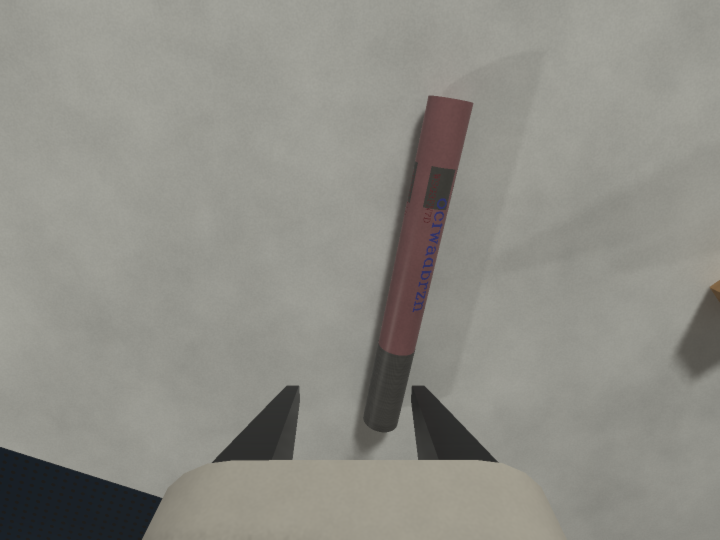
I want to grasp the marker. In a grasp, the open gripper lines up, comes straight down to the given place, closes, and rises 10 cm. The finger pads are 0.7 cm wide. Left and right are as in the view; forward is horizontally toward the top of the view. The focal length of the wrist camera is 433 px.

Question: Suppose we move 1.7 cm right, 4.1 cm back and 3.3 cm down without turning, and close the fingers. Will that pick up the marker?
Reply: Yes
